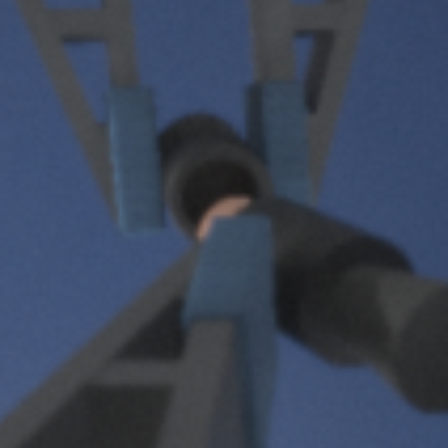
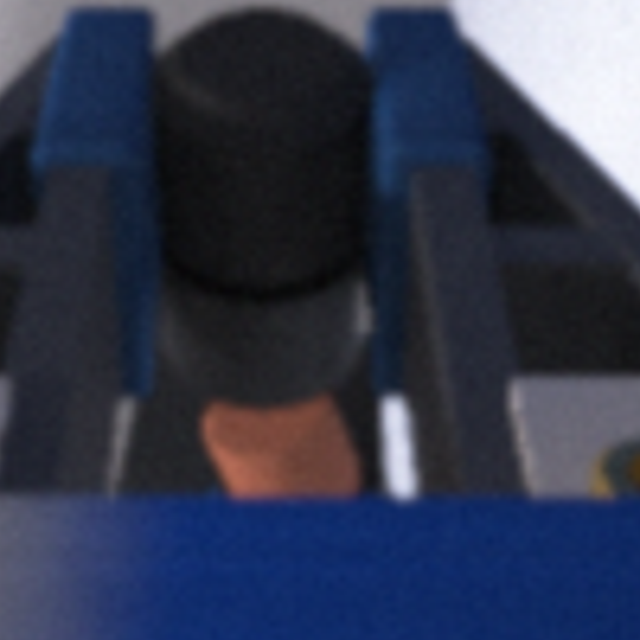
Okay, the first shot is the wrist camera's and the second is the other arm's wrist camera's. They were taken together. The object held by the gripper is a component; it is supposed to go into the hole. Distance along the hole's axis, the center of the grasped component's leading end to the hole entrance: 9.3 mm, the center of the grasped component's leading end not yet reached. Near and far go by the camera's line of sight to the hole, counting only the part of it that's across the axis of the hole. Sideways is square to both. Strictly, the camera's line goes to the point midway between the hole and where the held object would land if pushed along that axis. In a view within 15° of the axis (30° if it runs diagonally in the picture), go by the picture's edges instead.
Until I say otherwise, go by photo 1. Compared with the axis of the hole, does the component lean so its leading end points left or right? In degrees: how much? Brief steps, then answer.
Leading end at (234, 237)
30 mm back along its center line: (369, 307)
If it were straight, that would be at (281, 326)
The difference has a component of 87.6 px right
At about 10.78 px/mm, that's 87.6 / 10.78 = 8.1 mm
Its back end leans asin(8.1 / 30) = 16° that way, so its leading end points left
Answer: left, 16°
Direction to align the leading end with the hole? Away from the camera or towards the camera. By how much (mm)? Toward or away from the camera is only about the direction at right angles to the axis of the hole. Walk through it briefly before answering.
Photo 1: leading end at (234, 237), hole at (221, 198)
Photo 2: leading end at (264, 408), hole at (262, 341)
Let g be the gap along the axis, d the offset away from photo 1's camera, and s the offset to the right in photo 1
s ≈ -0.7 mm
In photo 1 it looks 4.6 mm out along the axis: 0.27 g + 0.96 d + 0.01 s = 4.6
In photo 2 it looks 4.8 mm out along the axis: 0.69 g - 0.66 d + 0.29 s = 4.8
Solving: g = 9.3 mm, d = 2.2 mm
Answer: towards, 2.2 mm
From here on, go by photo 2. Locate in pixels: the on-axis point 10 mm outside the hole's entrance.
(262, 438)
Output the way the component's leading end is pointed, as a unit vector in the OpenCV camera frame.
[-0.29, -0.73, -0.62]
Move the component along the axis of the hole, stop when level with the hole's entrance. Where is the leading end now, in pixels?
(264, 317)
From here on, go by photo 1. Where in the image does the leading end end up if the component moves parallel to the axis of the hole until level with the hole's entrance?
(224, 216)
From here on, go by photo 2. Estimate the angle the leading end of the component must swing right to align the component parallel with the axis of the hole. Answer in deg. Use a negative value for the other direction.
+17
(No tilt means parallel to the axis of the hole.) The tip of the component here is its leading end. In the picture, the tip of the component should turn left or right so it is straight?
right
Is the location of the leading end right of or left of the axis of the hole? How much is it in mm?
right, 0.2 mm
